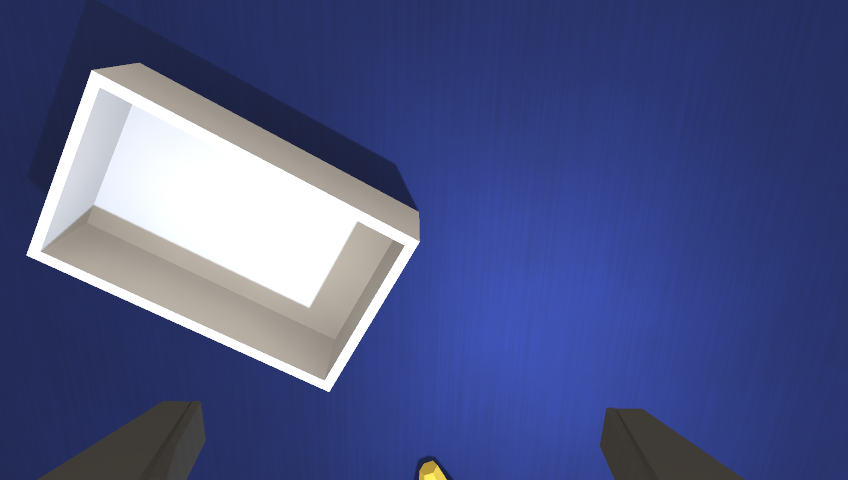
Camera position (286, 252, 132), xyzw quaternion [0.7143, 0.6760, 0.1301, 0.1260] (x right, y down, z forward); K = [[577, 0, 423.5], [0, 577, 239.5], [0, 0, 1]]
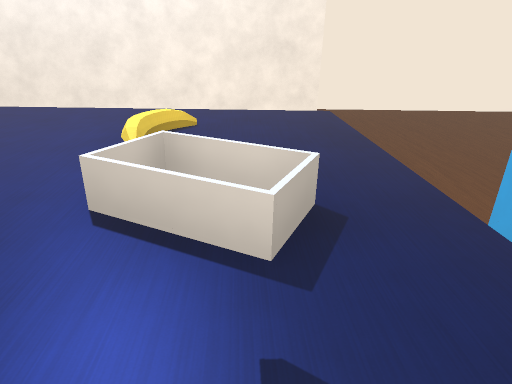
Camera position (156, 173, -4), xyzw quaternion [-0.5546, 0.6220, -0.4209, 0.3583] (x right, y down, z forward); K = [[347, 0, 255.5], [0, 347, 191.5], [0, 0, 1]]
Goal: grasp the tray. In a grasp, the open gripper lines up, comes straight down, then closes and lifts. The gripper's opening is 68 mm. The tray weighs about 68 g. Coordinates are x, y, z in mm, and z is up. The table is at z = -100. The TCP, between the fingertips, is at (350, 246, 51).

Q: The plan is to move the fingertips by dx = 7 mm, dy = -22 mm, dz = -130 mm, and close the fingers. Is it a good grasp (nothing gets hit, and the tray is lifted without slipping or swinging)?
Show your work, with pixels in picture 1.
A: Open fingertips: (265, 218) and (442, 222)
Their height above the table: 21 mm
Way in: clear.
The fingers overlap it by 14 mm from their tips.
Width at the pads: 22 mm
Once gripped, the pads press on it about 20° from head-on.
Weight: about 68 g
Center of mass: (240, 227), 62 mm horizontally from the middle of where it's gripped
The pads can hold that.
Answer: Yes

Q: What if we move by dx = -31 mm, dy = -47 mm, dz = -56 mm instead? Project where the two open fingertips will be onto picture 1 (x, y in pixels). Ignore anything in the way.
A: (65, 172) and (348, 179)

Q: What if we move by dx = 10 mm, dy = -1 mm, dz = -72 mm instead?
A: (289, 288) and (521, 293)

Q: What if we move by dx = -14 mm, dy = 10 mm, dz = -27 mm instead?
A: (283, 274) and (614, 281)
